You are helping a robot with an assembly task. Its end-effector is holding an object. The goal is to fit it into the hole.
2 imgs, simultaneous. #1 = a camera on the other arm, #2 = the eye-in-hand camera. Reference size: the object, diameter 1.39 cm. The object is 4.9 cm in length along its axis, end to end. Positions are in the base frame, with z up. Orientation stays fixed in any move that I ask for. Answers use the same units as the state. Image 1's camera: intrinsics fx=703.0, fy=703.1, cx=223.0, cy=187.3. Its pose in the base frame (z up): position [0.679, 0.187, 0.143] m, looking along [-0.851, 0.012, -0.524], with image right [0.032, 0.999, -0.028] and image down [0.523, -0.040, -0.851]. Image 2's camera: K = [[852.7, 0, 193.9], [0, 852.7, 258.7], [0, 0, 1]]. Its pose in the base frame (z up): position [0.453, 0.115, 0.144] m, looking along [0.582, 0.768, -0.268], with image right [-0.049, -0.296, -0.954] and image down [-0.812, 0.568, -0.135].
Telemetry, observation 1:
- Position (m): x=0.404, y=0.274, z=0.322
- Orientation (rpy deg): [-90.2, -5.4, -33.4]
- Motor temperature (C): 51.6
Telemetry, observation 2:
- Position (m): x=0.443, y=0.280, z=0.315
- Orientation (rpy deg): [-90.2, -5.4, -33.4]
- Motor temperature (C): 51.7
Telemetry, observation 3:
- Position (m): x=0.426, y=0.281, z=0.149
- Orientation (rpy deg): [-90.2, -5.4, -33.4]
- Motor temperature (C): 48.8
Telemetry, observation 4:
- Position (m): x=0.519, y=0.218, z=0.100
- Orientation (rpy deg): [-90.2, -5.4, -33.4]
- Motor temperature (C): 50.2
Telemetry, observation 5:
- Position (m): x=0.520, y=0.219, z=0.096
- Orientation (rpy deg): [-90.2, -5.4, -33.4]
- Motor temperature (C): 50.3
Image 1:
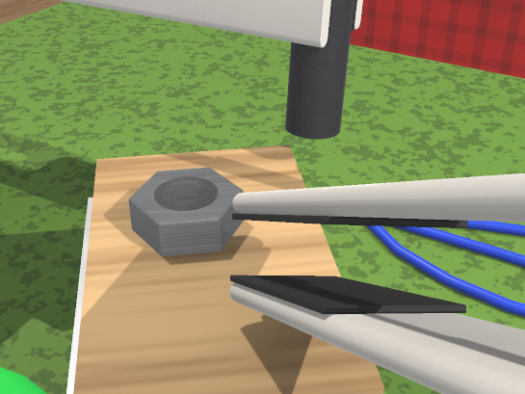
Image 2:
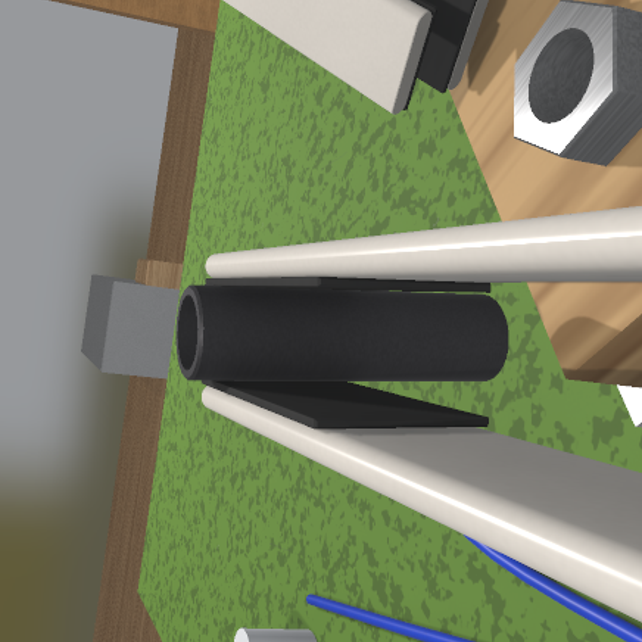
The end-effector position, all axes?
x=0.520, y=0.219, z=0.096

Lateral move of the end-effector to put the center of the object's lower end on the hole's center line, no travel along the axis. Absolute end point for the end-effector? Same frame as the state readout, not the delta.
x=0.547, y=0.187, z=0.096

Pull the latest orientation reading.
[-90.2, -5.4, -33.4]

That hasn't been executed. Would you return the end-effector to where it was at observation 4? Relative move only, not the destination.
x=-0.001, y=-0.001, z=0.004
